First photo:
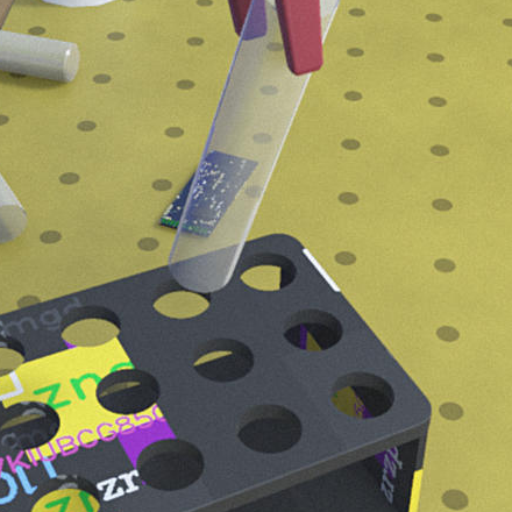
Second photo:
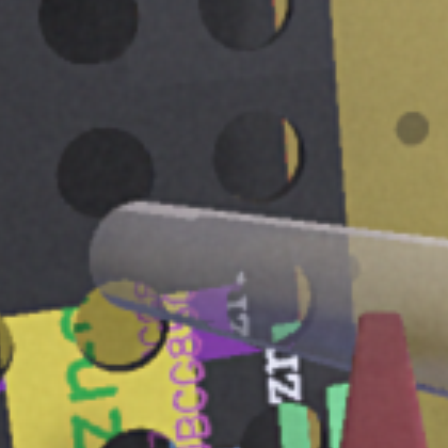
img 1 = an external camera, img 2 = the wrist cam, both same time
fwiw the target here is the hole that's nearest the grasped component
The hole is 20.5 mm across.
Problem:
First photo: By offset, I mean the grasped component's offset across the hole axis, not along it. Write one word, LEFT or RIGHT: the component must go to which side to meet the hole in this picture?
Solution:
RIGHT
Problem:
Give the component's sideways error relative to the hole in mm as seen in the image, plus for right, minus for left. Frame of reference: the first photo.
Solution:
-7.6 mm
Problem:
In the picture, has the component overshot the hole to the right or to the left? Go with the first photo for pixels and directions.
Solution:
It has overshot to the left.
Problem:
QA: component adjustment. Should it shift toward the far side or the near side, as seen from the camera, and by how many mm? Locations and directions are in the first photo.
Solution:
Far side, 3.5 mm
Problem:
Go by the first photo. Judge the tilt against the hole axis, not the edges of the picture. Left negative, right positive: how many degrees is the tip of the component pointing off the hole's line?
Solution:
-11.5°
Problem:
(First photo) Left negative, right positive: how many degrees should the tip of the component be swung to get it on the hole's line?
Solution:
11.5°
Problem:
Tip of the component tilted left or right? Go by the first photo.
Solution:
Left
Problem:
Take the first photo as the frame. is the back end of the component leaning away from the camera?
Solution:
no
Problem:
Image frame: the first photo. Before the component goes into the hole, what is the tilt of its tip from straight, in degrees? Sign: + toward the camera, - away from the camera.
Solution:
-15.5°
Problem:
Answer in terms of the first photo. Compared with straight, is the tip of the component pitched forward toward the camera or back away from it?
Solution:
The tip is pitched back away from the camera.
